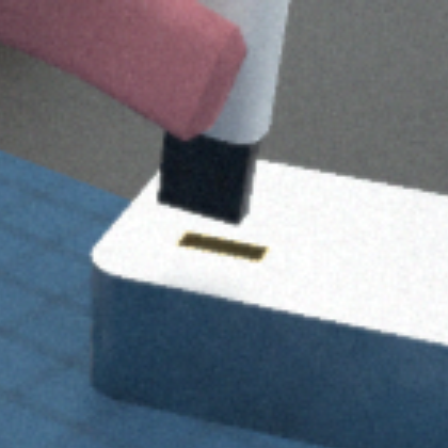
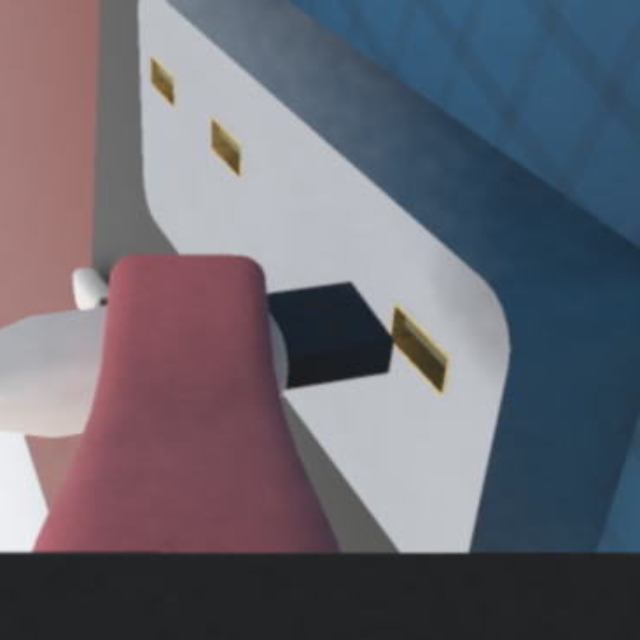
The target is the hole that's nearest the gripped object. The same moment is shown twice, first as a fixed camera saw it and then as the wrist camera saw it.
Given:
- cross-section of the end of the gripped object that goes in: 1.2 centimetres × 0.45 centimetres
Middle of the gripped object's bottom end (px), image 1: (202, 209)
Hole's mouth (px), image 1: (223, 246)
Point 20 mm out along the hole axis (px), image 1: (233, 105)
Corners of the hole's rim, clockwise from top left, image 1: (187, 231), (269, 248), (259, 262), (176, 245)
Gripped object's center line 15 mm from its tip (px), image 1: (217, 101)
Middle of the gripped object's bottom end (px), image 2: (370, 325)
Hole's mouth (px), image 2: (418, 348)
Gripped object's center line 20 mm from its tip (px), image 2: (193, 353)
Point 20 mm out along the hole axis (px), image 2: (257, 382)
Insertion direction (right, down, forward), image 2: [0.93, -0.22, 0.29]
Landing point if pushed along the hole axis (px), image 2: (432, 313)
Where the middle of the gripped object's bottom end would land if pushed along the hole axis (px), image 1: (199, 261)

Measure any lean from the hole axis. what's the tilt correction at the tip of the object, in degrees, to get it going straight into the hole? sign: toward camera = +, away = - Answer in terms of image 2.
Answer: -3°

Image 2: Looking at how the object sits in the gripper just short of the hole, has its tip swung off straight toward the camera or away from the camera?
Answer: Its tip has swung 3° toward the camera.

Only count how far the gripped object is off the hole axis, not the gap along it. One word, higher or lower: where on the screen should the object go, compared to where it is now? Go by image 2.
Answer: lower

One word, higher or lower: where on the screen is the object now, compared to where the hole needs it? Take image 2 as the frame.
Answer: higher

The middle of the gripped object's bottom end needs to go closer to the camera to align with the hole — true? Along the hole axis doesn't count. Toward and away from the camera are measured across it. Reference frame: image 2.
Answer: No

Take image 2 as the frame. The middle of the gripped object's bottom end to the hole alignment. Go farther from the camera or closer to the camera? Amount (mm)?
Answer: 4.6 mm farther

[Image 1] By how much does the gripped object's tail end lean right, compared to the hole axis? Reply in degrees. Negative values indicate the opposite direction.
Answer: 4

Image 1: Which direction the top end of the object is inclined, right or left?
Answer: It is inclined to the right.
